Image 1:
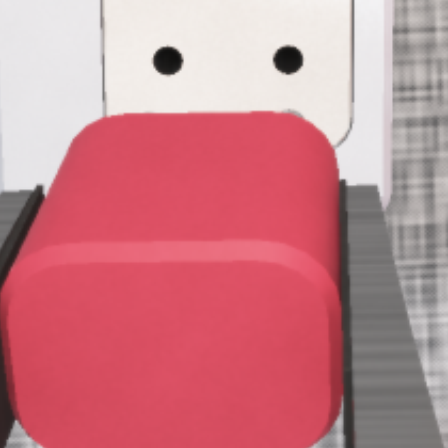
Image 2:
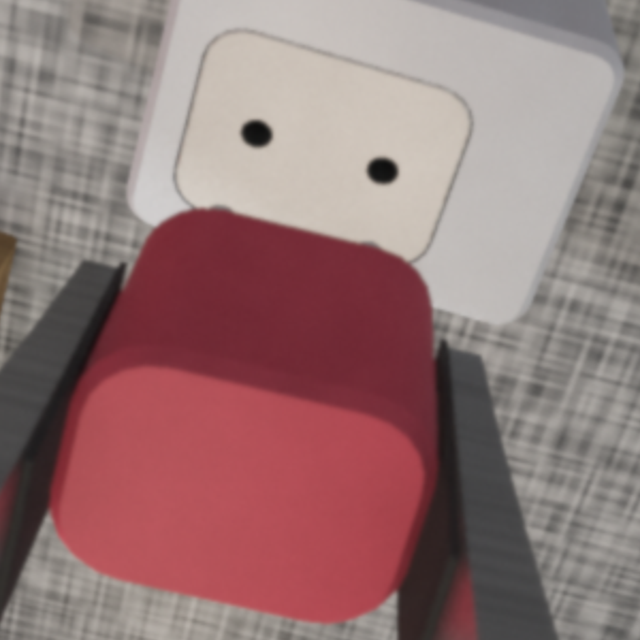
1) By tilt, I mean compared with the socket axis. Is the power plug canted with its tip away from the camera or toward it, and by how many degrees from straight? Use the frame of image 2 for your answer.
Tip away from the camera, 6.3°
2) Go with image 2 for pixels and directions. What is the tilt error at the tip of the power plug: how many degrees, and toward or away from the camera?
6.3° away from the camera
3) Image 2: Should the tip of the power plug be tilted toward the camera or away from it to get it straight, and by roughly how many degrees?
Toward the camera, 6.3°
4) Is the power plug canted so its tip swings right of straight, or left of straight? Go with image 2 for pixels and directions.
Left
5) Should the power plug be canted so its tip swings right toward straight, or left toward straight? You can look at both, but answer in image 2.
Right
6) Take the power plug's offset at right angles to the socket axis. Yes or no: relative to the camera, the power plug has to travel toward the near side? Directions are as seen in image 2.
No
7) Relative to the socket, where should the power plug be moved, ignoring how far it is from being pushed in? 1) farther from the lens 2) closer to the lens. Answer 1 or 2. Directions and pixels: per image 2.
1
